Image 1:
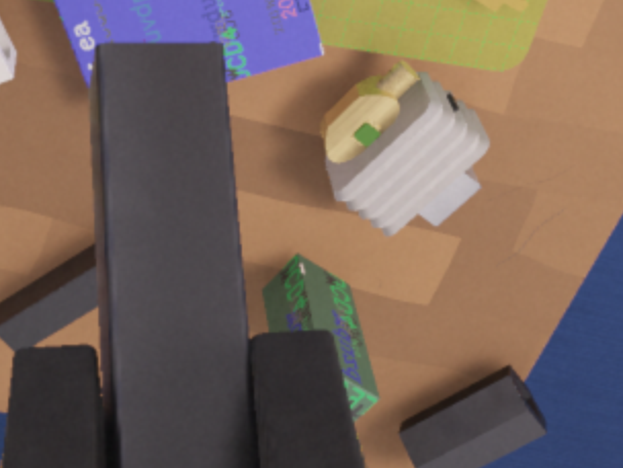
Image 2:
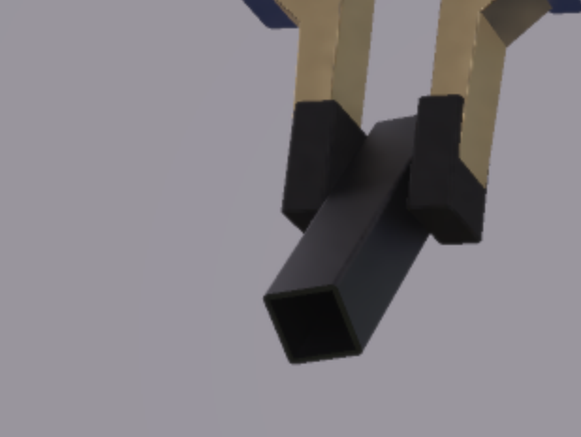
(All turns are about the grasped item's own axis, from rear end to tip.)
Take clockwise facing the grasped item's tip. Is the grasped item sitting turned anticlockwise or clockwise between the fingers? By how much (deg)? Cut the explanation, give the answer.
8° anticlockwise
